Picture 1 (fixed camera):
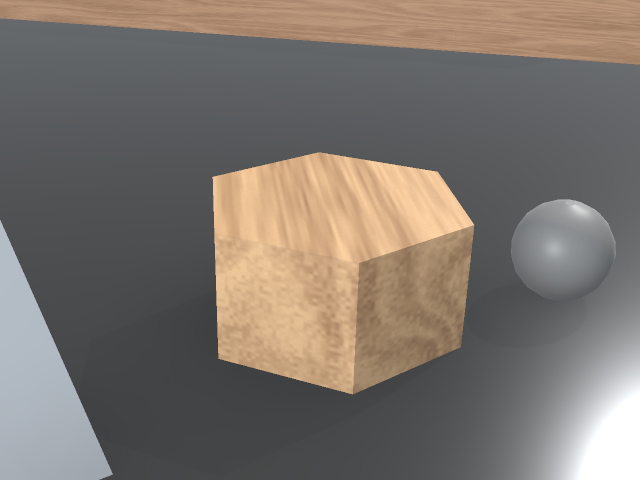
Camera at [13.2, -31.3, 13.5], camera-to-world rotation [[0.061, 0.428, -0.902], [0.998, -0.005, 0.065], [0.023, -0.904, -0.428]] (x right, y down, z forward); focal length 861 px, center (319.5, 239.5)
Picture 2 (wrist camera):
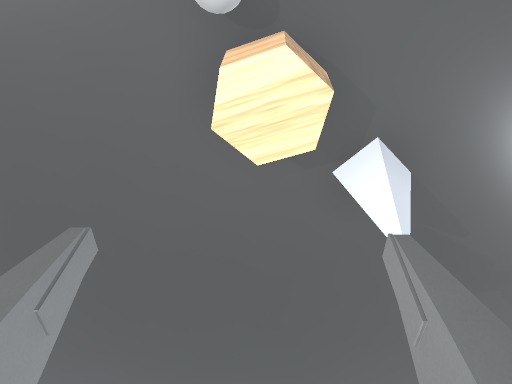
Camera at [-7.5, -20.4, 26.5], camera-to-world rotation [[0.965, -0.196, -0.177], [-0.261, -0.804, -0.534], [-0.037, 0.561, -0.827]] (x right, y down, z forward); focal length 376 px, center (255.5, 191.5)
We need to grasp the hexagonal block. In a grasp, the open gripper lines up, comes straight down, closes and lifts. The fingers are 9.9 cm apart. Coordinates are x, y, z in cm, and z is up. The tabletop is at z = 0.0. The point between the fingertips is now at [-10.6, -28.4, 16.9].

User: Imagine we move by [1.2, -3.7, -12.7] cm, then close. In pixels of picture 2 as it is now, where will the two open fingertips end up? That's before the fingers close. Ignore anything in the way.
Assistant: [211, 150] and [360, 152]

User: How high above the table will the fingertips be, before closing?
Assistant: 4.2 cm

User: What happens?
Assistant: The fingers miss it, and close on air.

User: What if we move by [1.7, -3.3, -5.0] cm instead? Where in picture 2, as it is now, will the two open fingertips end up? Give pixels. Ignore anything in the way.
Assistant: [198, 214] and [401, 218]

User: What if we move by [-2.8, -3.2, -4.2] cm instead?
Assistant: [109, 239] and [310, 243]

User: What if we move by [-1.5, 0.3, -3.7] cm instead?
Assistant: [94, 183] and [326, 187]

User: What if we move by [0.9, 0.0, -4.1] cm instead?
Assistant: [150, 171] and [382, 175]

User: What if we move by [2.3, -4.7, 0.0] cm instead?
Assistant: [202, 314] and [453, 321]
